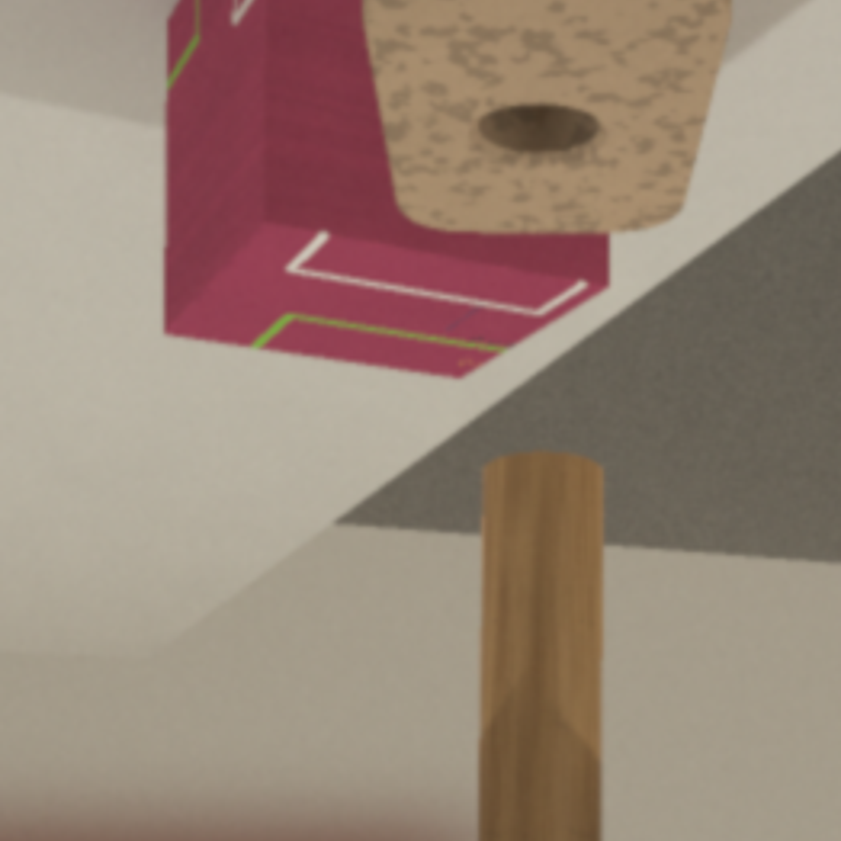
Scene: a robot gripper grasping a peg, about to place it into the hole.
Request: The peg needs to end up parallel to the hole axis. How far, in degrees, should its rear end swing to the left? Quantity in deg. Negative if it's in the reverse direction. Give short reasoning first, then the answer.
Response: Tip at [543, 472]
30 mm back along its center line: [540, 777]
If it were straight, that would be at [543, 780]
The difference has a component of 2.8 px to the left
At about 10.47 px/mm, that's 2.8 / 10.47 = 0.3 mm
Its rear end leans asin(0.3 / 30) = 1° that way, so its tip points to the right
So: -1
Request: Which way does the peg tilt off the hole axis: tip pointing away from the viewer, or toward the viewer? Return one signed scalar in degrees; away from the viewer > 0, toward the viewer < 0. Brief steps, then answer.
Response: If it were straight, the peg would be seen about 77° from end-on
It's seen about 71° from end-on
Its rear end leans 77 - 71 = 6° toward the viewer, so its tip points away from the viewer
So: 6
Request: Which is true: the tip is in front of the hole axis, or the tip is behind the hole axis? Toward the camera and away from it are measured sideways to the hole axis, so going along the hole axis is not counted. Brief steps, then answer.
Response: Tip at [543, 472], hole at [538, 136]
Gap along the axis ≈ 36.0 mm
Pushed straight in, it lands at [543, 108]
Its miss has a component of 27.1 px toward the viewer
Scale that way ≈ 4.51 px/mm
Offset = 27.1 / 4.51 = 6.0 mm
So: In front
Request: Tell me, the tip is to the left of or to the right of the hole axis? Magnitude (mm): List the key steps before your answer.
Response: Tip at [543, 472], hole at [538, 136]
Gap along the axis ≈ 36.0 mm
Pushed straight in, it lands at [543, 108]
Its miss has a component of 4.8 px to the right
Scale that way ≈ 9.99 px/mm
Offset = 4.8 / 9.99 = 0.5 mm
So: Right, 0.5 mm
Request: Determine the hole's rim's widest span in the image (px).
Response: 120 px
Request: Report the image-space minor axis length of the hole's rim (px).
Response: 53 px
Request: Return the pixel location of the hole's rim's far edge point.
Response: [538, 161]
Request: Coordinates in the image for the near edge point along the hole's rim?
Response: [538, 108]
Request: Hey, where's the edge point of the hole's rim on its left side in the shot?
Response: [477, 136]
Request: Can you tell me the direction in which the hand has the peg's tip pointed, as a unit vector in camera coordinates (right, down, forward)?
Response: [0.01, -0.99, 0.14]
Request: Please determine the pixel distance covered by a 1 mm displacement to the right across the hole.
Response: 9.8
